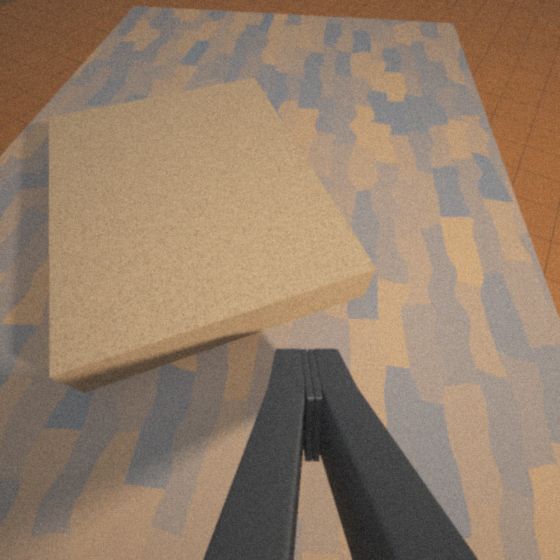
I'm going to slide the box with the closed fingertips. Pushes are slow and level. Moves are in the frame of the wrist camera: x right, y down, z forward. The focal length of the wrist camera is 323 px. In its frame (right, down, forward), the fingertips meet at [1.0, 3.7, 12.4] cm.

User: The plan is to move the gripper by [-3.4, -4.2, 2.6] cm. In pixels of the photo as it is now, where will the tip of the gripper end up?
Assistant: [228, 268]

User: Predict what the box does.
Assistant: It slides along with almost no turn.

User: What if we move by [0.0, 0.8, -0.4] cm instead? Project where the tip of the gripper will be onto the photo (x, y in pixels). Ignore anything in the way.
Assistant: [306, 401]
